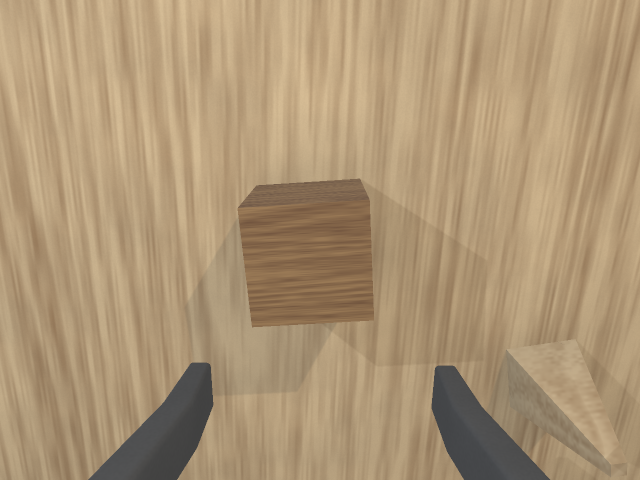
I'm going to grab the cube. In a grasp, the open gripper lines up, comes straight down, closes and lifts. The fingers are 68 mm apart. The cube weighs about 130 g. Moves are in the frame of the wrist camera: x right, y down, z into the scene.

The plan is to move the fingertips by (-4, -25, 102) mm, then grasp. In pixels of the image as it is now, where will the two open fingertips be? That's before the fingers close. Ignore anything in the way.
(249, 277) and (377, 279)

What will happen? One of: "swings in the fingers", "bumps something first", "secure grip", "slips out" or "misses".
secure grip

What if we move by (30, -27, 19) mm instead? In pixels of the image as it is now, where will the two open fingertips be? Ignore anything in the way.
(309, 290) and (504, 292)

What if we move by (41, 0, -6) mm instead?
(344, 392) and (576, 395)
